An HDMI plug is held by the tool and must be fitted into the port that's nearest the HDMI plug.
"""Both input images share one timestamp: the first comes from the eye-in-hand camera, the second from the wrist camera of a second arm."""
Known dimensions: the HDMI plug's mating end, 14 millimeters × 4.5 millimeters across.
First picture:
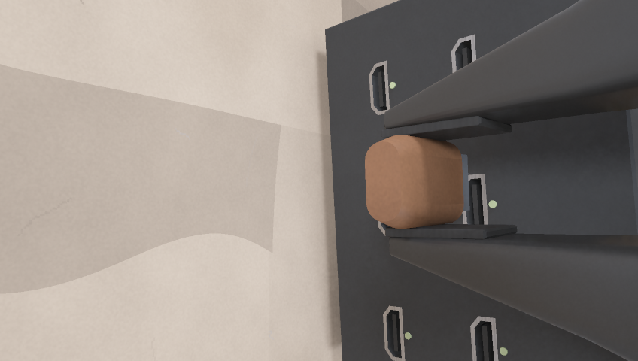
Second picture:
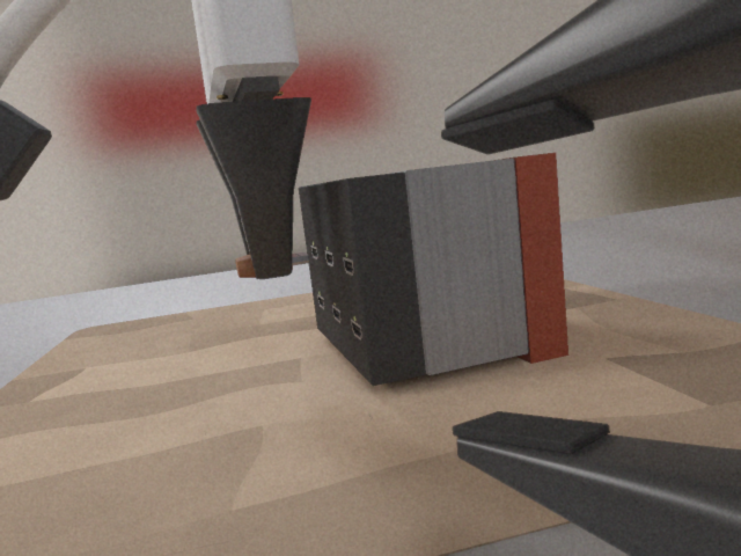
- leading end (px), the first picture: [460, 182]
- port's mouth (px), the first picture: [474, 205]
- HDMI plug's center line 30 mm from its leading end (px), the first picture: [395, 181]
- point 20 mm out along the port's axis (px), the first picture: [438, 207]
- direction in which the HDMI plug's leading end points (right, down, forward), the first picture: [0.67, 0.01, 0.74]
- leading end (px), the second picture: [306, 257]
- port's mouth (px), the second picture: [329, 258]
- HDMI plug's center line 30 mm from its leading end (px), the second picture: [247, 266]
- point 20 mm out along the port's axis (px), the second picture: [290, 264]
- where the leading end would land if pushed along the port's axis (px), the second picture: [326, 254]
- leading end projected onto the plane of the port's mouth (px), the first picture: [477, 183]
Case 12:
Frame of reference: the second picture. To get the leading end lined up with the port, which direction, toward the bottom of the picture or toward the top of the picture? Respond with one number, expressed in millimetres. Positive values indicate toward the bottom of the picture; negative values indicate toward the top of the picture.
2.2
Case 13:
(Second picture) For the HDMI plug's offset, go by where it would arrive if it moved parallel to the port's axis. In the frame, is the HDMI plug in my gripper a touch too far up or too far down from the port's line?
up
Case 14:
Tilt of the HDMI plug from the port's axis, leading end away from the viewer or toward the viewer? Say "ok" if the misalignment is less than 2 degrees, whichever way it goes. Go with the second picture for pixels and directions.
ok
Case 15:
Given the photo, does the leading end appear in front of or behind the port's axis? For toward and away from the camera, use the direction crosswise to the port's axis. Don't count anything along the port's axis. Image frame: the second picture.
behind
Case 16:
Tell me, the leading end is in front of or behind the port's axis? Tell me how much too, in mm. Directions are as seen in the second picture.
behind, 5.7 mm
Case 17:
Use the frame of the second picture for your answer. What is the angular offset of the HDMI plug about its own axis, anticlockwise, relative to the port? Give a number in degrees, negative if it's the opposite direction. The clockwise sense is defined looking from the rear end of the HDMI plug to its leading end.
-1
